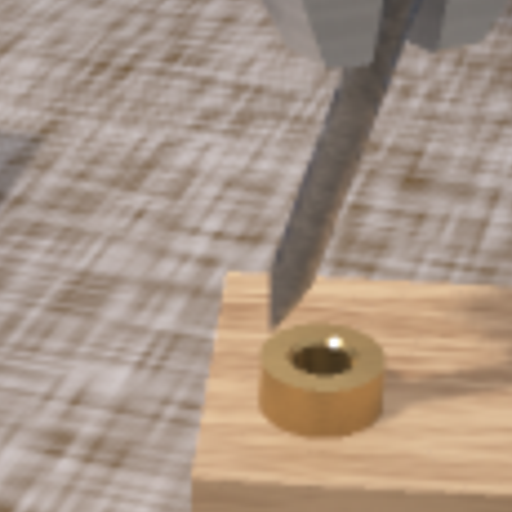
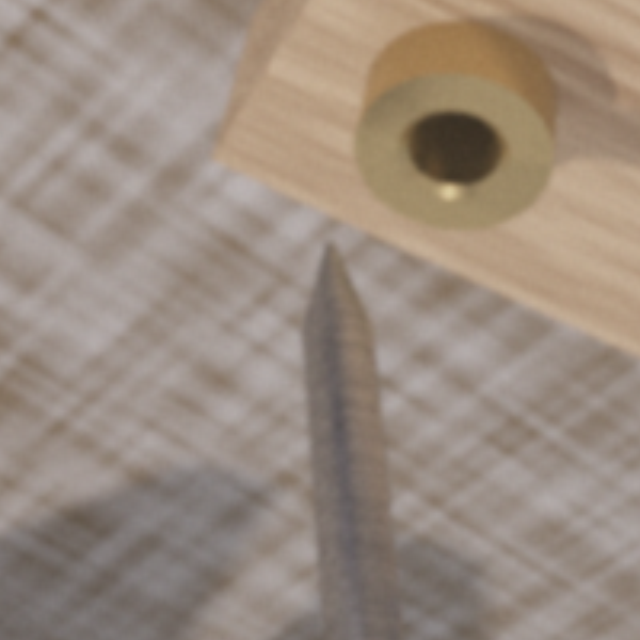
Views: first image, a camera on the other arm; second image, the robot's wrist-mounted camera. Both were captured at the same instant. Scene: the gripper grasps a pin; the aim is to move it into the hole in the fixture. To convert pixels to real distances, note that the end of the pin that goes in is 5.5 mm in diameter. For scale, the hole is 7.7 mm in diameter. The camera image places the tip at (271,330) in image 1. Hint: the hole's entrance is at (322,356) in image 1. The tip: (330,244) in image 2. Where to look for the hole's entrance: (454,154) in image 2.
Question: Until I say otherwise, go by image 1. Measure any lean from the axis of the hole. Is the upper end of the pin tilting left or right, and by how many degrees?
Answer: Right, 15 degrees
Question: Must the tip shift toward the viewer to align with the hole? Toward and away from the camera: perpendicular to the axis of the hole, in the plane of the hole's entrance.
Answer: No
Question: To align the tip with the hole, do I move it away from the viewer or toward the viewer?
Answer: Away
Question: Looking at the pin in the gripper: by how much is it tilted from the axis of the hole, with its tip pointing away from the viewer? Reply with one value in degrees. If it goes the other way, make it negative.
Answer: 6
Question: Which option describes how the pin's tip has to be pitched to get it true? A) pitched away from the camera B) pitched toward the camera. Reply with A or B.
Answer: B
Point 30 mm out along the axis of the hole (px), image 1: (332,145)
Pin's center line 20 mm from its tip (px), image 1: (319,201)
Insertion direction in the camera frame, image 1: [-0.03, 0.90, 0.44]
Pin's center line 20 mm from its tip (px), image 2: (348,464)
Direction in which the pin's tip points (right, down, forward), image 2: [-0.15, -0.80, 0.58]
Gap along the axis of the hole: 8 mm
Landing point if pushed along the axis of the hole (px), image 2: (343,181)
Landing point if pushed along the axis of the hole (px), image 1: (269,384)
